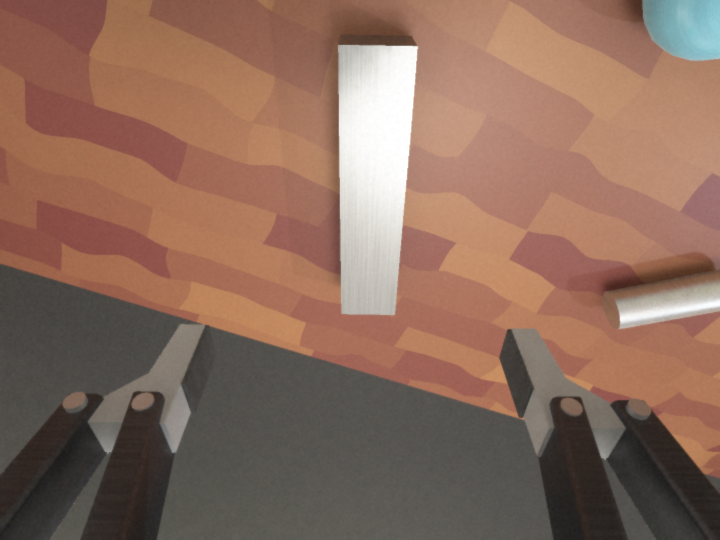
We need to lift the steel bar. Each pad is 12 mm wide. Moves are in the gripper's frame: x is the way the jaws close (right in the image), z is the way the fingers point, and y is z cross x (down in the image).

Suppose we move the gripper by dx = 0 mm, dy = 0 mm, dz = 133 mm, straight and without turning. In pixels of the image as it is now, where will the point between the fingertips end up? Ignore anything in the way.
(360, 158)

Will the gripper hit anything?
No
